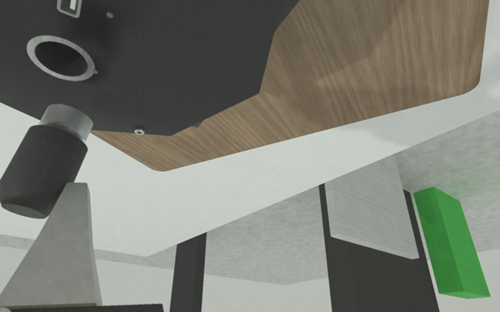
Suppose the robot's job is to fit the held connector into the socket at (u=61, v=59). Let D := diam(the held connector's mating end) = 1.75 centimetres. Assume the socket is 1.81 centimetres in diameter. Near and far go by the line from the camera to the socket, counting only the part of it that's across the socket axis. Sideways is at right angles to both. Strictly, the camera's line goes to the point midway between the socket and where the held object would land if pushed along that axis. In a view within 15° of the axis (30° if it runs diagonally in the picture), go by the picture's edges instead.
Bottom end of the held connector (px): (73, 112)
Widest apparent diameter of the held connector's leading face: 34 px
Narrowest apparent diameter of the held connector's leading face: 14 px
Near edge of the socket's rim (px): (66, 44)
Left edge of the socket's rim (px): (34, 49)
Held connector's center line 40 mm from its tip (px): (28, 203)
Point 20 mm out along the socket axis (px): (45, 101)
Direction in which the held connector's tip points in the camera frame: [0.13, -0.86, 0.50]
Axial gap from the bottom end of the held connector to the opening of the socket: 11 mm
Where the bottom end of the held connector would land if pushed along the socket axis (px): (79, 91)
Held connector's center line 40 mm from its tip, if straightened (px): (43, 204)

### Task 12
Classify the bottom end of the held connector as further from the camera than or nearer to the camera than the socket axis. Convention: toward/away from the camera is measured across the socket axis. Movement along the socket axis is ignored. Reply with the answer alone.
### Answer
Further

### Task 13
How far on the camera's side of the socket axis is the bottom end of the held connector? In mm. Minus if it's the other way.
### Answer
-16

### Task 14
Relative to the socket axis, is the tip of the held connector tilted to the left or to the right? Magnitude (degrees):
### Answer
Right, 6.2 degrees

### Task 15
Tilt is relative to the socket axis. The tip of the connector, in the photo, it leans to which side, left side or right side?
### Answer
right
